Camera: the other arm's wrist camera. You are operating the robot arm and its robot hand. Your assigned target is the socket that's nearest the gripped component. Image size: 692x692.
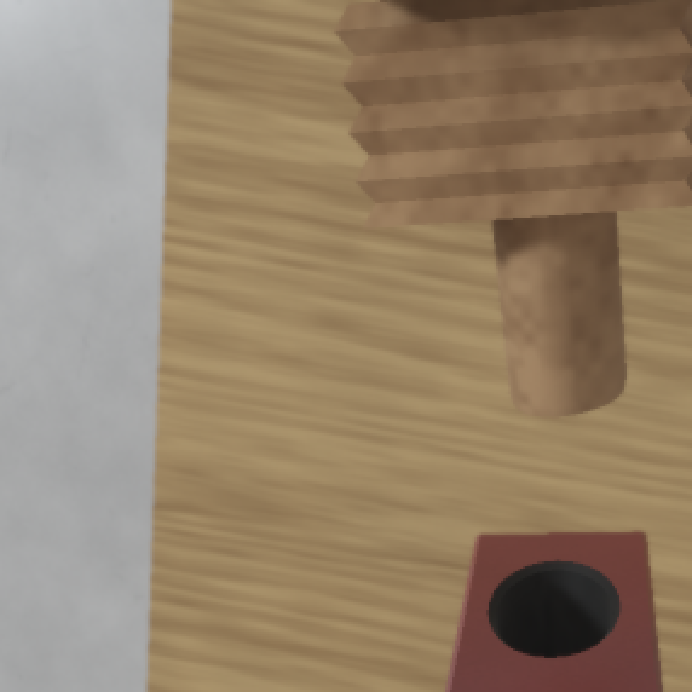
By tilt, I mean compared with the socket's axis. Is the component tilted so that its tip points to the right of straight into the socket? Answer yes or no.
yes
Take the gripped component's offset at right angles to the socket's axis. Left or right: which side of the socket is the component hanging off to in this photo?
right
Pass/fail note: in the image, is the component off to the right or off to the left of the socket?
Off to the right
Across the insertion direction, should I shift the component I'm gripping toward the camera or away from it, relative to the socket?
I should shift it toward the camera.
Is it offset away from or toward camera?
Away
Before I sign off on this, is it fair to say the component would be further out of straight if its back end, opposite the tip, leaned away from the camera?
Yes
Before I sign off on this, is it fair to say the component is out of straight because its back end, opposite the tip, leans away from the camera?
Yes
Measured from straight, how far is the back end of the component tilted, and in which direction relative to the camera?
4°, away from the camera
